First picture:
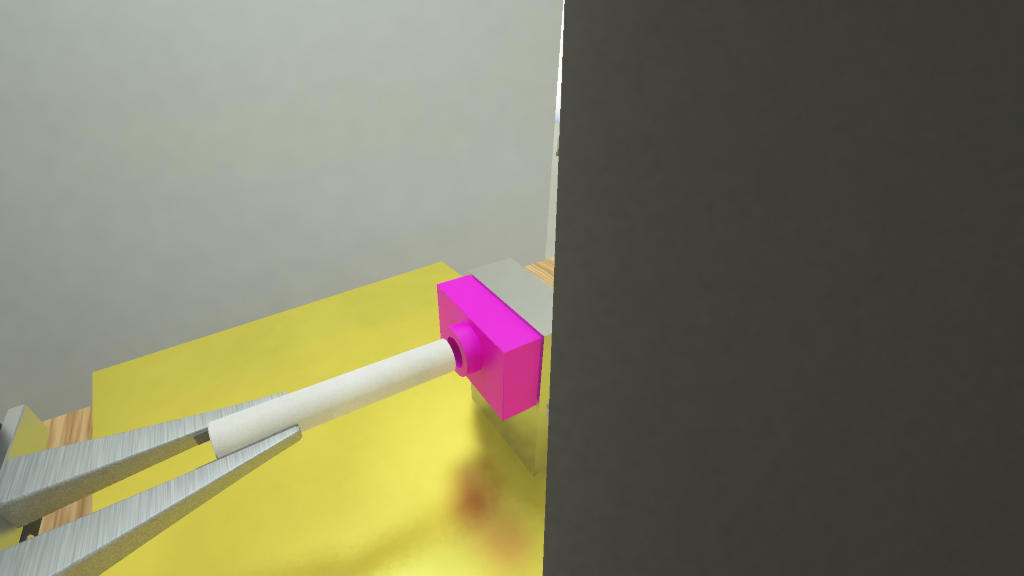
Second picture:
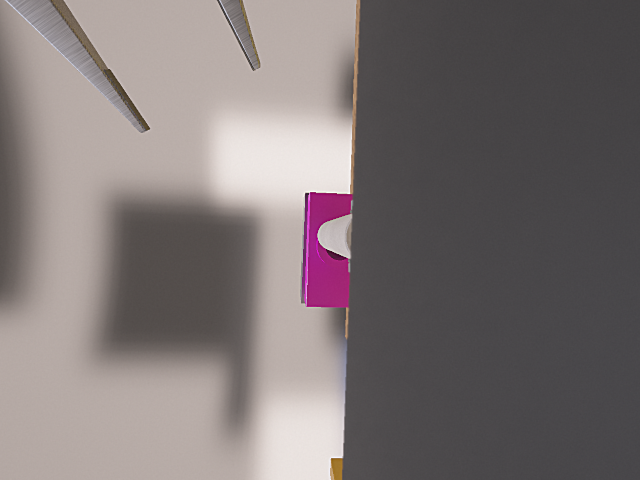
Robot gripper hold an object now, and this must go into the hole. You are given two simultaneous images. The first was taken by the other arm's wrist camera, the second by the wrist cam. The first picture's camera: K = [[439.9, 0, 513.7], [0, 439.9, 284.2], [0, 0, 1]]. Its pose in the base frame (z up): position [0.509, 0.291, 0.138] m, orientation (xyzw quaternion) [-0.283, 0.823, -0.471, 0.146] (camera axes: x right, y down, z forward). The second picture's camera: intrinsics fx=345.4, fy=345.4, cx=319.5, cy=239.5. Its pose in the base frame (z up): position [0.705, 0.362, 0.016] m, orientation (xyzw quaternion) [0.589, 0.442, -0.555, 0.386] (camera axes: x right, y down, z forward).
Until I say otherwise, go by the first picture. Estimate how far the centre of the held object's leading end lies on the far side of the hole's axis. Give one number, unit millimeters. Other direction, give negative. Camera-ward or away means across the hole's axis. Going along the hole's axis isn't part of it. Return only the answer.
-8.5

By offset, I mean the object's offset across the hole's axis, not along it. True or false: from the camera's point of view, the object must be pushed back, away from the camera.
True
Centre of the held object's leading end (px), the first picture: (447, 354)
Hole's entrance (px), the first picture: (454, 352)
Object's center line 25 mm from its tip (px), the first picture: (401, 372)
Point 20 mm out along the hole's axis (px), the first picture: (419, 365)
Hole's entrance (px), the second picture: (339, 245)
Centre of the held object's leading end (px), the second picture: (332, 235)
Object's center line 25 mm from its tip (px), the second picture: (338, 235)
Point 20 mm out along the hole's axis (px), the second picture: (345, 247)
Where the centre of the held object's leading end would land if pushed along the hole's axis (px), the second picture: (330, 235)
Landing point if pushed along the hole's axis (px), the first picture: (459, 350)
